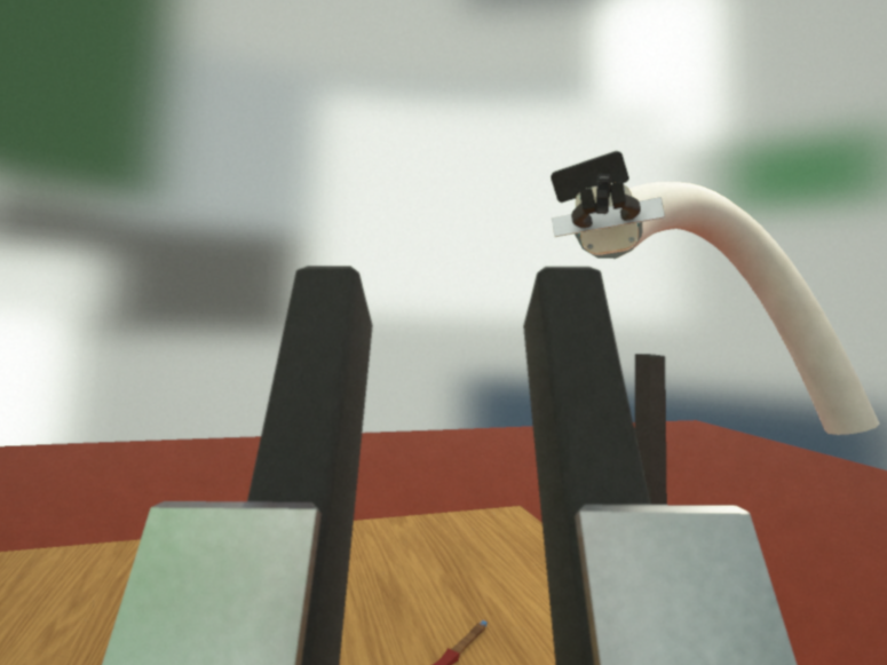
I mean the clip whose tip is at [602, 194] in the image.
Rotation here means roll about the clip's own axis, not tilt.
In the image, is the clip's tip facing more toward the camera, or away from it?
Toward

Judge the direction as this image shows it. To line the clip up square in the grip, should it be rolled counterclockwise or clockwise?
Counterclockwise

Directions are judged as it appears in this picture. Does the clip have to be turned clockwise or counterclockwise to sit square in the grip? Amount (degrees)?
13 degrees counterclockwise
